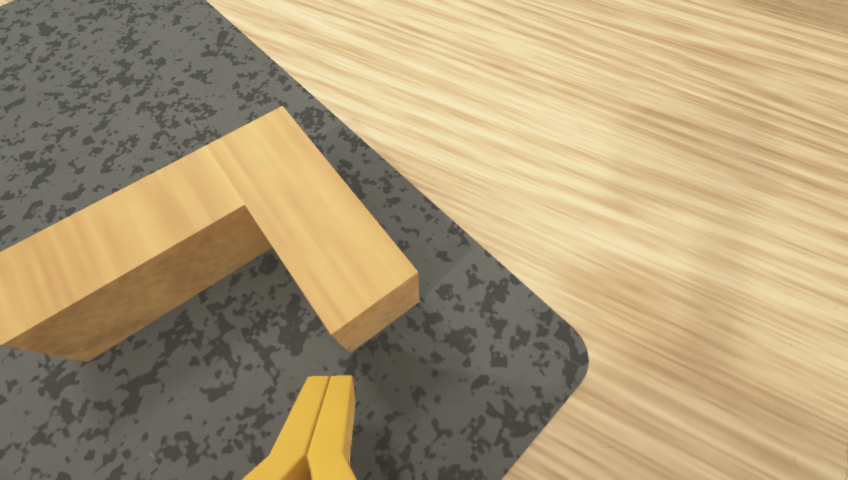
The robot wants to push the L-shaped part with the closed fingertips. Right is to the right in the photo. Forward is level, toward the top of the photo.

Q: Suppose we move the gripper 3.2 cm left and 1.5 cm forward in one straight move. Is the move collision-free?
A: Yes
